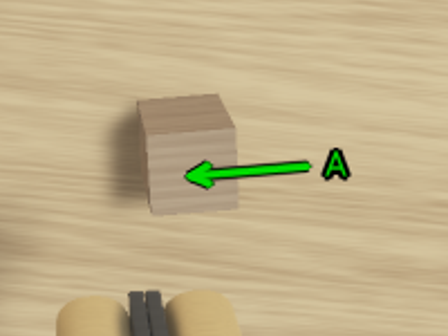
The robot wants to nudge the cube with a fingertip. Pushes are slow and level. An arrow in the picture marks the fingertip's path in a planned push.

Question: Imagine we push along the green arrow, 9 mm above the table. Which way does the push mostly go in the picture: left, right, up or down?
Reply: left

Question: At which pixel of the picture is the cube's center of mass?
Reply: (185, 152)

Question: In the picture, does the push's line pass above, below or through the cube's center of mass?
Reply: Below it

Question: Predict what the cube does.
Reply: It slides, and turns clockwise by about 65° (seen from above).
